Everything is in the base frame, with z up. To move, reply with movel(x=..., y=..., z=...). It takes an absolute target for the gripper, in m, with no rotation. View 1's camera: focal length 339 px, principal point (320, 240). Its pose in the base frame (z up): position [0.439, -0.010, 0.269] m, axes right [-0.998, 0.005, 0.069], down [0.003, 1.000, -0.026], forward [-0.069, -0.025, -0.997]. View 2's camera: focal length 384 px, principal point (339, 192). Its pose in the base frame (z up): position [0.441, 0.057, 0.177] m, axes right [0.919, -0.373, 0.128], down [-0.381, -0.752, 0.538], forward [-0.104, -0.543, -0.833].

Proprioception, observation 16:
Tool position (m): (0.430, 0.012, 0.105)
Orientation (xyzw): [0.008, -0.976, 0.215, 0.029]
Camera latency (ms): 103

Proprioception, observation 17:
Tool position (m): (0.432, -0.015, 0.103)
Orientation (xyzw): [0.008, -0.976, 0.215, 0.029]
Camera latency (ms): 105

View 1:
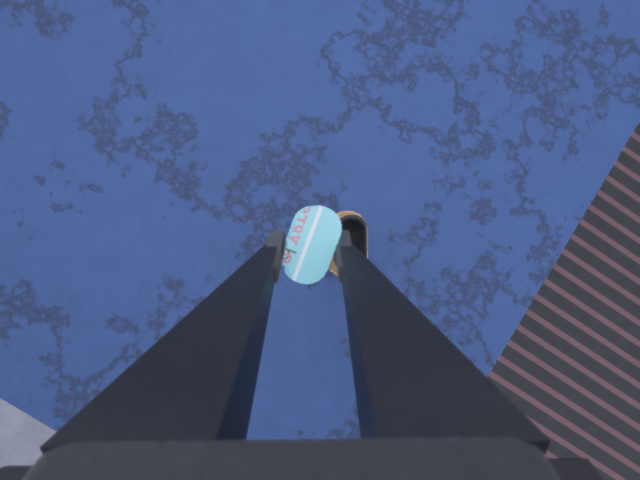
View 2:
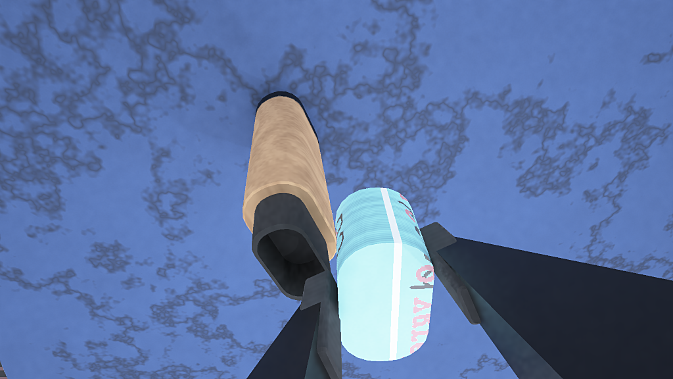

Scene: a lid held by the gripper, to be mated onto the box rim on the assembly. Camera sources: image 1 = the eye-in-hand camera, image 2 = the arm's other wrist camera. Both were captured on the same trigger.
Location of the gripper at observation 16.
(0.430, 0.012, 0.105)
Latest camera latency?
105 ms
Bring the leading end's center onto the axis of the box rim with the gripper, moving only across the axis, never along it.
movel(x=0.409, y=-0.013, z=0.103)
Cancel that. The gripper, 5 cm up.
movel(x=0.432, y=-0.015, z=0.153)
